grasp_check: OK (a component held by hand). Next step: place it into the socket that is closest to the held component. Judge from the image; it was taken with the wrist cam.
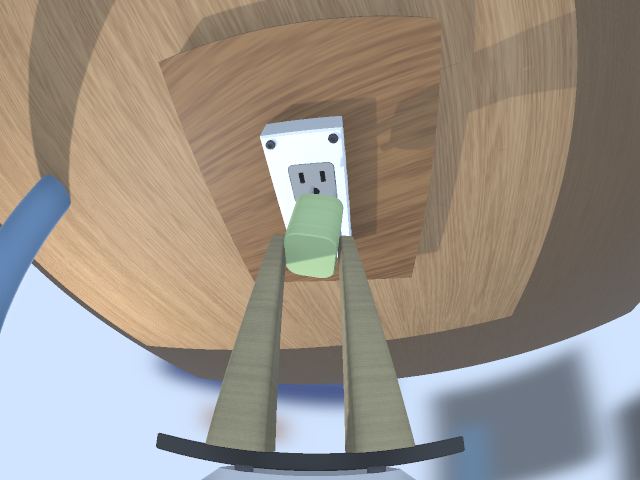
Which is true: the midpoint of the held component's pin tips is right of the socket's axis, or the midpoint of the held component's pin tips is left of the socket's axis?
right

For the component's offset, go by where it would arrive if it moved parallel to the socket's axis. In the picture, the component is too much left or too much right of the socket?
Too much right

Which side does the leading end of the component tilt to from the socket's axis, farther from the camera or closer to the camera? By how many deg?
1.6 degrees closer

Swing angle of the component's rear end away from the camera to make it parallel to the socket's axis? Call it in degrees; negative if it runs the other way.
-1.6

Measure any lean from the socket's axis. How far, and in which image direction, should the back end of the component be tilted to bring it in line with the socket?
5.7° to the right

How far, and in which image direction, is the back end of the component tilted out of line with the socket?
5.7° to the left
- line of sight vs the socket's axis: 35.7 degrees

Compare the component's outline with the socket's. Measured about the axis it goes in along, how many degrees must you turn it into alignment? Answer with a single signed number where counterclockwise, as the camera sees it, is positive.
+9.0 degrees

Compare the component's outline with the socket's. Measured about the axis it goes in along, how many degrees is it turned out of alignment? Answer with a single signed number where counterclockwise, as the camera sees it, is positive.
-9.0 degrees
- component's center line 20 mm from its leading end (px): (318, 222)
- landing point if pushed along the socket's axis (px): (324, 183)

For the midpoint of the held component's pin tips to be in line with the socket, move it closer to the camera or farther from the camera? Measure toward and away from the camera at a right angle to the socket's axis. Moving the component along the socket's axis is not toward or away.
farther

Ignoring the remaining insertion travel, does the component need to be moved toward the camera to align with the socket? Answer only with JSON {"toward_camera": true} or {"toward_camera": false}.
{"toward_camera": false}
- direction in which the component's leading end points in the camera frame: [0.16, -0.74, 0.65]
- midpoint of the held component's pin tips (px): (323, 198)
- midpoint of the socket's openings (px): (313, 184)
